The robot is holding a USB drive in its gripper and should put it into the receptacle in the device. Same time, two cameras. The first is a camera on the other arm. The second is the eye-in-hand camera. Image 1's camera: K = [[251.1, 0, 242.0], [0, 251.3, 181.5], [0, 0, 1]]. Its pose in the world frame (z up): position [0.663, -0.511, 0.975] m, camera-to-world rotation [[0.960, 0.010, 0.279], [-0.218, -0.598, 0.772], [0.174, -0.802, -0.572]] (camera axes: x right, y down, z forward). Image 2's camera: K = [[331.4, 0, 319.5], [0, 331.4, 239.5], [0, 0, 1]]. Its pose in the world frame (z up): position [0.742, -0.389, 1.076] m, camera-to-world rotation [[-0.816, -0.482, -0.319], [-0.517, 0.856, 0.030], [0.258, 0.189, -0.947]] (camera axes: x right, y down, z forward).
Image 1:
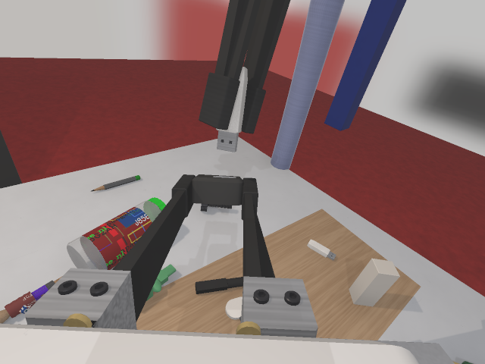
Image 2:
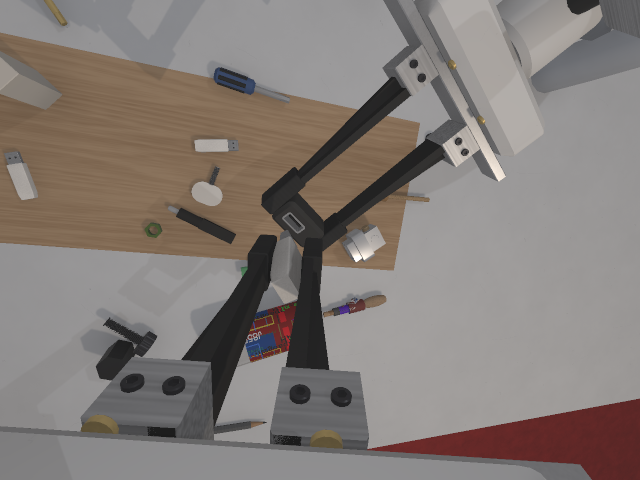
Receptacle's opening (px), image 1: (224, 177)
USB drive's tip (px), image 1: (226, 150)
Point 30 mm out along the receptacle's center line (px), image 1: (226, 129)
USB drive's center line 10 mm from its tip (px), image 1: (228, 134)
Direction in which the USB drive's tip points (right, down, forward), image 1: [-0.13, 0.95, 0.30]
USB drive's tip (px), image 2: (289, 239)
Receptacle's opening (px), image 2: (293, 223)
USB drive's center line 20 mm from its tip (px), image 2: (288, 257)
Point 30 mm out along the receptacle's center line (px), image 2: (289, 253)
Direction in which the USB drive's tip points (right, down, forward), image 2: [-0.06, -0.43, 0.90]
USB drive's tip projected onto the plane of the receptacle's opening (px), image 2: (291, 223)
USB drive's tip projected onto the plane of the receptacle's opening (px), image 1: (225, 176)
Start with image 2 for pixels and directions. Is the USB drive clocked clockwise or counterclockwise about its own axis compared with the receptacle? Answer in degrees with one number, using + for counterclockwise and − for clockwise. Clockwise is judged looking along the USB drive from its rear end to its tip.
-14.2
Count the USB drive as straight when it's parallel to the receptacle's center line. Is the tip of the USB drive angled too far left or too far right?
Too far left
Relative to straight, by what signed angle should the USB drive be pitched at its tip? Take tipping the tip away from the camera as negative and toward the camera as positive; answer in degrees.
+9.4°
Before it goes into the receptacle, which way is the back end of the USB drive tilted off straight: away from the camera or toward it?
The back end is tilted 9.4° toward the camera.
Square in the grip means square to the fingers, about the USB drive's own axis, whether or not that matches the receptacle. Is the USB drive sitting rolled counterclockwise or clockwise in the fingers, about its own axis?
Counterclockwise
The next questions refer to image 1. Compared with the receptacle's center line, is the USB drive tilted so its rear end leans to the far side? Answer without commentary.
No
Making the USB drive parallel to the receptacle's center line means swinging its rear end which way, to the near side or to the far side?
Far side
